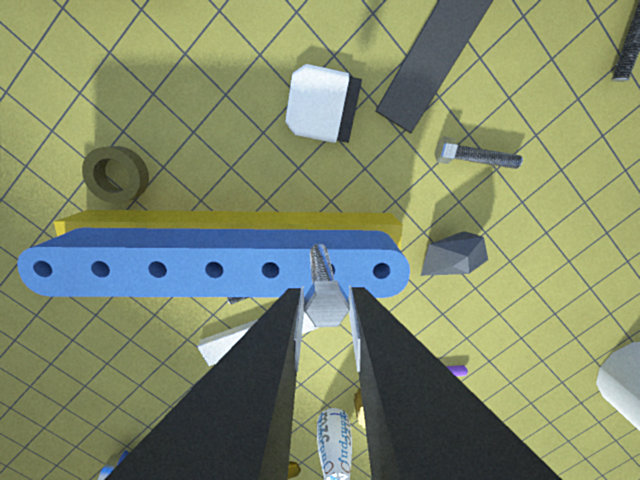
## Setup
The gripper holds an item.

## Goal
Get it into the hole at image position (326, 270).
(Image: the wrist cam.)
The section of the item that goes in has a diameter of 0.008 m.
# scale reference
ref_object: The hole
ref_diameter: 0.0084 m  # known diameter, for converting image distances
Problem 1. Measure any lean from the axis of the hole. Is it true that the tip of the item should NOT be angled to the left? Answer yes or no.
yes

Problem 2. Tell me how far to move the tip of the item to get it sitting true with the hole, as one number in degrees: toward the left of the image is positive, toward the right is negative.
-2°

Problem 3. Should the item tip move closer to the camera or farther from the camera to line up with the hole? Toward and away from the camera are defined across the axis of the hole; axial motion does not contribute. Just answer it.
Farther

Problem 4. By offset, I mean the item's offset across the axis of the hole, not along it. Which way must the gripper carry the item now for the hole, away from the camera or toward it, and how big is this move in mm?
Away from the camera, 11.9 mm.
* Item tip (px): (318, 251)
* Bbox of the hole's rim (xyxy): [317, 262, 335, 278]
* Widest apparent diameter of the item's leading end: 18 px
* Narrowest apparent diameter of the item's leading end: 16 px
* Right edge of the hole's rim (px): (335, 270)
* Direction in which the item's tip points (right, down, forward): [-0.06, -0.34, 0.94]
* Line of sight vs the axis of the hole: 24°
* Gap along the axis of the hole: 6.5 mm
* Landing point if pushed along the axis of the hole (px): (318, 246)
